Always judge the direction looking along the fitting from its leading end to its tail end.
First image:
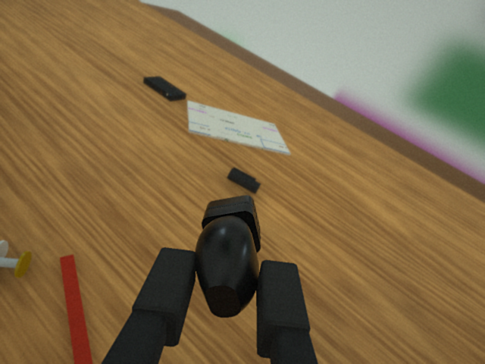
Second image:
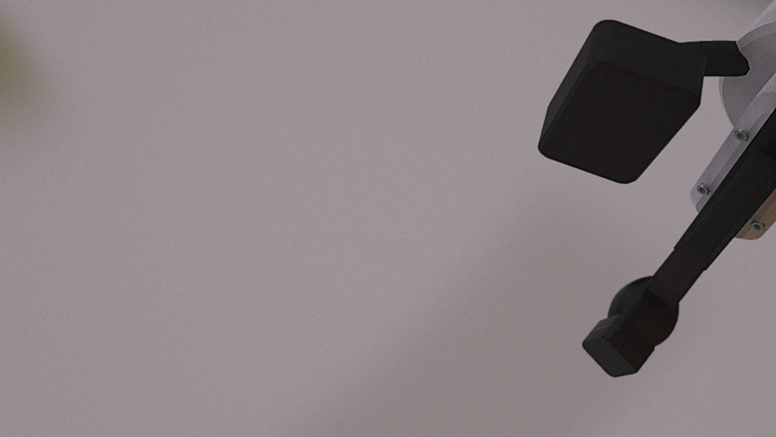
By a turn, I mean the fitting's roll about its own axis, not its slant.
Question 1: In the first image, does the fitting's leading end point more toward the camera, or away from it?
away
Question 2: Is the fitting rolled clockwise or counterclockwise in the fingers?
clockwise
